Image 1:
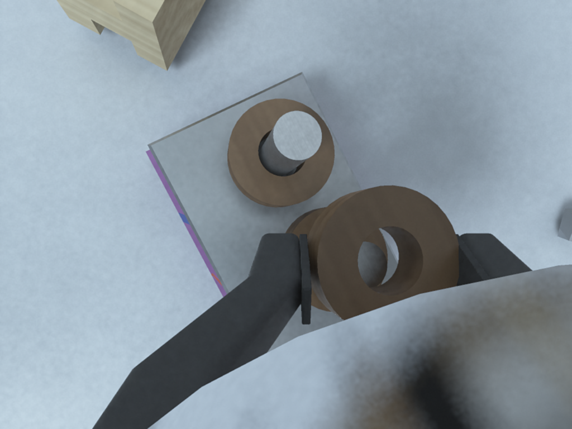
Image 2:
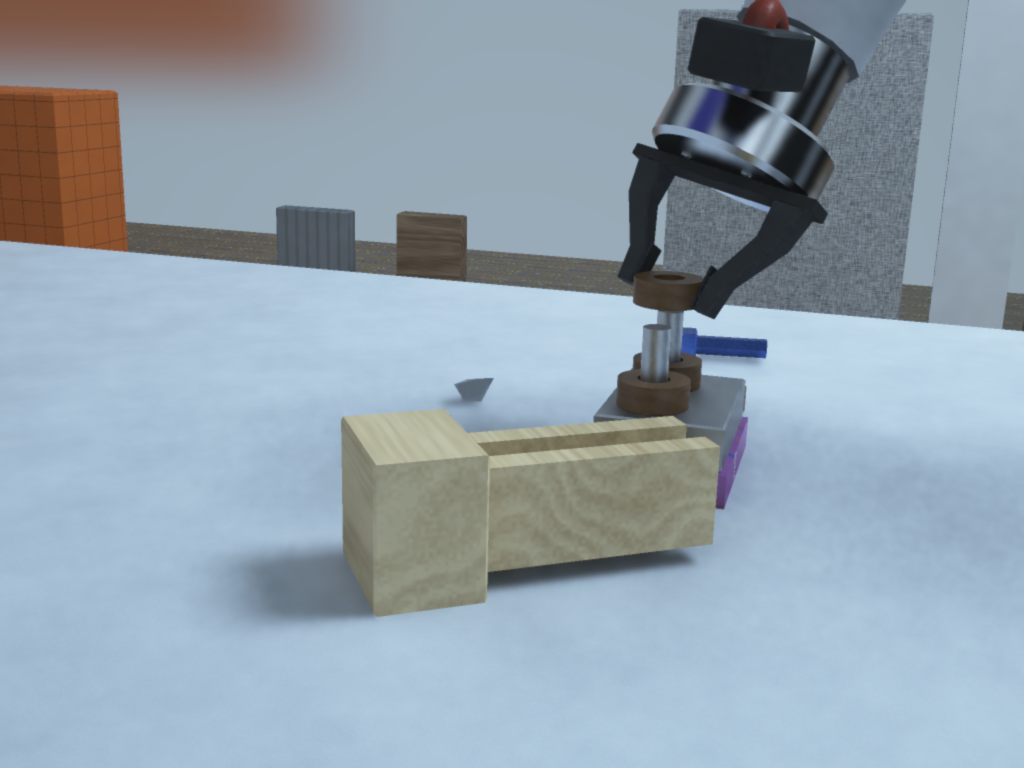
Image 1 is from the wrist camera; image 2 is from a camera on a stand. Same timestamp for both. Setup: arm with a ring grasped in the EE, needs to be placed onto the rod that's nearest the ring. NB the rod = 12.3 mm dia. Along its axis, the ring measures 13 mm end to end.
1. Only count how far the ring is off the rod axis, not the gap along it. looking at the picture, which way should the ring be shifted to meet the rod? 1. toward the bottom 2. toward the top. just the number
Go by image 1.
1
